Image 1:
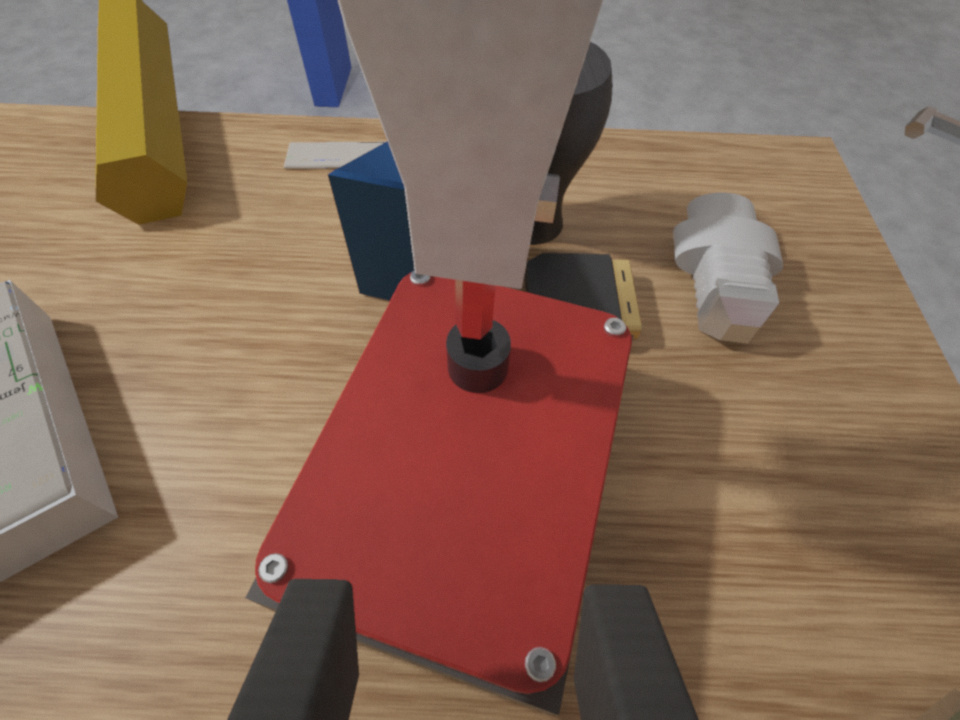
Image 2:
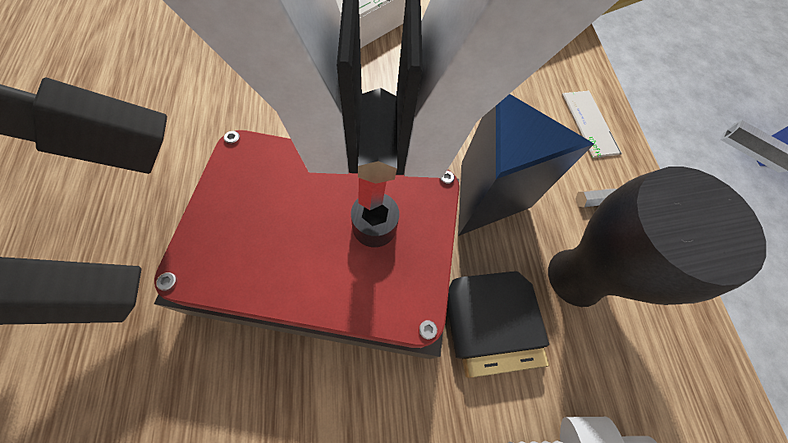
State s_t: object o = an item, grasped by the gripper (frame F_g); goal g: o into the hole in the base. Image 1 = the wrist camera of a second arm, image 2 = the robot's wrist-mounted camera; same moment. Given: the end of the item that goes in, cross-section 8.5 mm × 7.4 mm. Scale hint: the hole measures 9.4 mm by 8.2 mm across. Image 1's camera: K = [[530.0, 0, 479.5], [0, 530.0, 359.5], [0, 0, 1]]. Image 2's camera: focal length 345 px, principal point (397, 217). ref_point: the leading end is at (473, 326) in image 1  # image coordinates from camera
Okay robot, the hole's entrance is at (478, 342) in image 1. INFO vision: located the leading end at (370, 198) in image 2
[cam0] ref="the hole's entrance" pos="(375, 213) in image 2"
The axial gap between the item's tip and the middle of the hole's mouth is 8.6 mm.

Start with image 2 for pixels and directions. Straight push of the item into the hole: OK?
No. Swing the item's top 2 degrees left, pivoting on its leading end. Roll it 9 degrees clockwise, as seen from its top. Shift the item 2 mm right and 1 mm toward the camera. Then push it straight in.
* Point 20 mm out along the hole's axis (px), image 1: (480, 289)
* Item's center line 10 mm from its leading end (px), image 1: (474, 297)
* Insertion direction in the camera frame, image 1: [-0.02, 0.54, 0.84]
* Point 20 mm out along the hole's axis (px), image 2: (376, 183)
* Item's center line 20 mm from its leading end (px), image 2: (374, 163)
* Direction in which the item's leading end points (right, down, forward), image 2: [-0.12, 0.39, 0.91]
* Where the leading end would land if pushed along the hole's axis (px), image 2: (370, 210)
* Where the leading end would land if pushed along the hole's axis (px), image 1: (473, 347)
